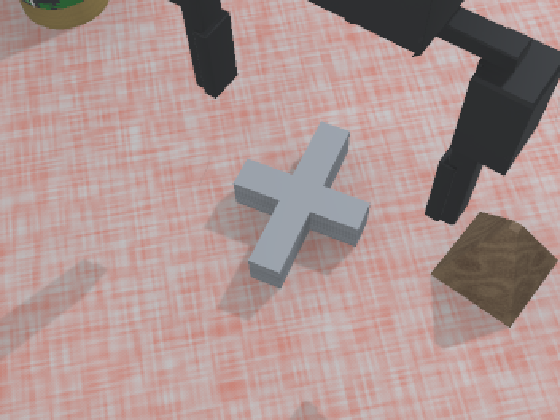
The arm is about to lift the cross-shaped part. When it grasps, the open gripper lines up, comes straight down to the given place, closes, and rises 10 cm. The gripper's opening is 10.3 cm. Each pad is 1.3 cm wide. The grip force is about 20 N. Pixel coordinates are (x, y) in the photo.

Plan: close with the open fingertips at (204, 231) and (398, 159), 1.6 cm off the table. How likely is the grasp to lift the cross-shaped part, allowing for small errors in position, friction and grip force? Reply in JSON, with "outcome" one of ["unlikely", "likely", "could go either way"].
{"outcome": "could go either way"}
